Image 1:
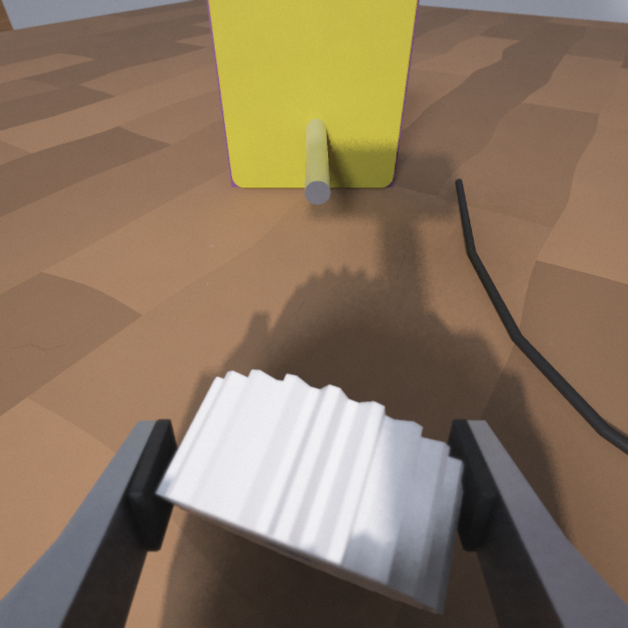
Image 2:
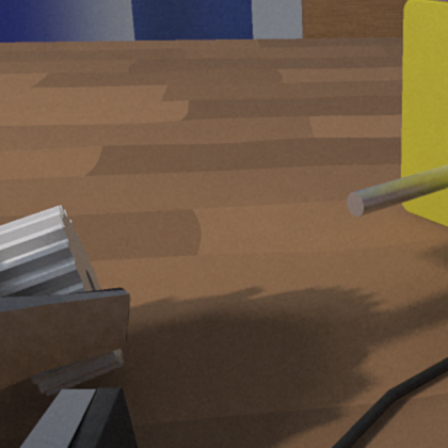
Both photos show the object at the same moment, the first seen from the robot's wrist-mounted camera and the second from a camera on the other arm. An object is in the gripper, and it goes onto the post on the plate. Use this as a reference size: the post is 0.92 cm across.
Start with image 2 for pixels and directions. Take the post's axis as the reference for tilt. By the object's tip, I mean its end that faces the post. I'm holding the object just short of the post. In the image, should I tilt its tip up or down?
Down
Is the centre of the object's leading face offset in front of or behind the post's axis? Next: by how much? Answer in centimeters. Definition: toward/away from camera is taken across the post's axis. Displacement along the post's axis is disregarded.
In front, 0.1 cm
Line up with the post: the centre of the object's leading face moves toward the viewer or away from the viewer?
Away
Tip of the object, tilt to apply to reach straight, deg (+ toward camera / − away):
-24°
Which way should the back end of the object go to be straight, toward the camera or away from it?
Toward the camera, by 24°.
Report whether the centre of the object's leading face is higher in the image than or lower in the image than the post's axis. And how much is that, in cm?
0.0 cm
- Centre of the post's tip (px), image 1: x=317, y=192
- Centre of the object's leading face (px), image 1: x=330, y=437
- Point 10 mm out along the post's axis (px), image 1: x=317, y=206
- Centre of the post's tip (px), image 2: x=355, y=204
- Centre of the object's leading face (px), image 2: x=92, y=285
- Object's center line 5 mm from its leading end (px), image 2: x=74, y=292
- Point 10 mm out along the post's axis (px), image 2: x=333, y=211
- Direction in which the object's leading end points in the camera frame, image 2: [0.89, -0.35, 0.29]
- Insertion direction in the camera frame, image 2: [0.72, -0.22, 0.66]
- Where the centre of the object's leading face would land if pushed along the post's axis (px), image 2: x=357, y=204
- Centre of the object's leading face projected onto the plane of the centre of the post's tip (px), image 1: x=321, y=191
